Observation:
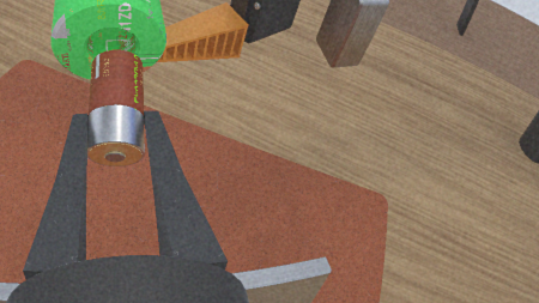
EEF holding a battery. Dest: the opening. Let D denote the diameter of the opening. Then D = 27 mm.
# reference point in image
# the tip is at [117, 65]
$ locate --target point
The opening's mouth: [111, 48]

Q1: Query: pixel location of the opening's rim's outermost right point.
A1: [137, 47]
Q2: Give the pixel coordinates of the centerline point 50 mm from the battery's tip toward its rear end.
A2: [115, 155]
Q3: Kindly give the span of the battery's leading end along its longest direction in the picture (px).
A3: 51 px
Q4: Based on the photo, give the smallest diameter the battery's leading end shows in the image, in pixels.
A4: 31 px
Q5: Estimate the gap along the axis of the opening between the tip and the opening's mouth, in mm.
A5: 12 mm
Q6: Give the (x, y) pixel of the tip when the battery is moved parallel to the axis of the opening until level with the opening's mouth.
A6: [116, 48]
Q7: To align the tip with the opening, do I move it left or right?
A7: left
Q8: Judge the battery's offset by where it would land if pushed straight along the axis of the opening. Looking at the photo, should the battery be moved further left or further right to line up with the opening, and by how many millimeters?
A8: Further left, 2 mm
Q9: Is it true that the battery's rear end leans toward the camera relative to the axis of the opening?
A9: no
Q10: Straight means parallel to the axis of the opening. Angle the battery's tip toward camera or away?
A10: away
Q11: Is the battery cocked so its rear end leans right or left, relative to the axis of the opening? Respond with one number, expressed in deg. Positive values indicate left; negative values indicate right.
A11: 4
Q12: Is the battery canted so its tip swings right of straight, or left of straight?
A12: Right
